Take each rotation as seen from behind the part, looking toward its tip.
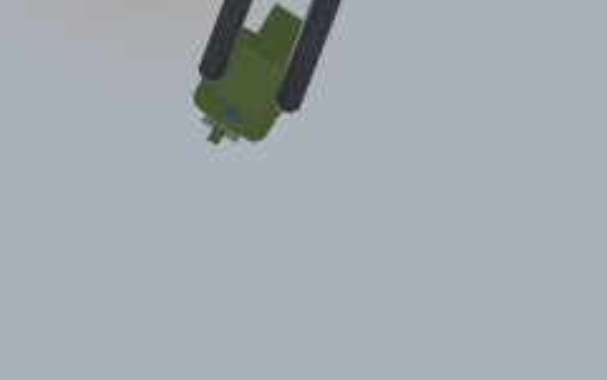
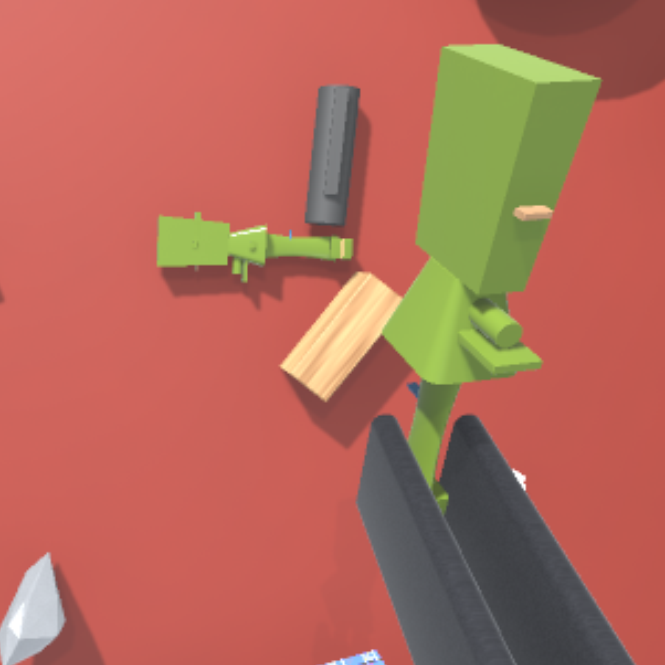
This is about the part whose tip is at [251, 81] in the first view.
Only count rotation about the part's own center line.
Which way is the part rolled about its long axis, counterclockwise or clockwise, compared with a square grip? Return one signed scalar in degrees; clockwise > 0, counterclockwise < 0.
-11
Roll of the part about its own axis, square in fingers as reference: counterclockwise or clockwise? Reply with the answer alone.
counterclockwise
